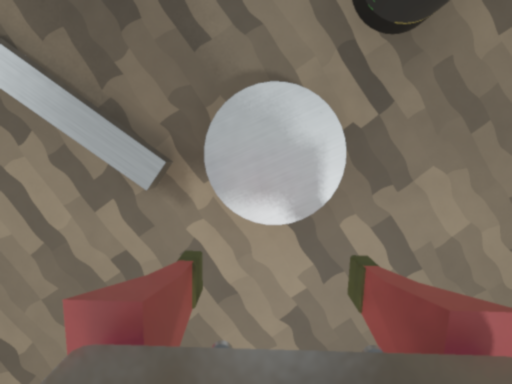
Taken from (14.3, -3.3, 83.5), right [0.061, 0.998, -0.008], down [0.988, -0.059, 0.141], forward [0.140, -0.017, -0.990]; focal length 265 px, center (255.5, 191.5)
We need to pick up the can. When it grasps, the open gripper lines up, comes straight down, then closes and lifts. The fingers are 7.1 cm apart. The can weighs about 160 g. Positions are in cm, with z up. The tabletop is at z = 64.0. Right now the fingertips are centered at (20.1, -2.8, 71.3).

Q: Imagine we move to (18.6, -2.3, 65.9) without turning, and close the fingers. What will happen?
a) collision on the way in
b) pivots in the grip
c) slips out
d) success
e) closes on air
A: c

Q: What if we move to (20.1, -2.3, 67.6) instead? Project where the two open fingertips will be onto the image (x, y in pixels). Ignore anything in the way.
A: (222, 245) and (336, 248)

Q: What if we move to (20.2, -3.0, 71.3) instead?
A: (199, 273) and (344, 277)

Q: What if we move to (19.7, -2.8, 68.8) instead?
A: (211, 246) and (333, 249)

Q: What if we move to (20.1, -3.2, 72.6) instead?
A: (187, 285) and (349, 289)

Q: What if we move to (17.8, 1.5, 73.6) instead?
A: (295, 234) and (480, 239)

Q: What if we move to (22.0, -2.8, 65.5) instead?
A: (221, 260) and (321, 263)

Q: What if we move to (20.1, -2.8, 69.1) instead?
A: (210, 254) and (335, 257)

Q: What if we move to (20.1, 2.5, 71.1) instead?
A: (309, 264) and (455, 268)
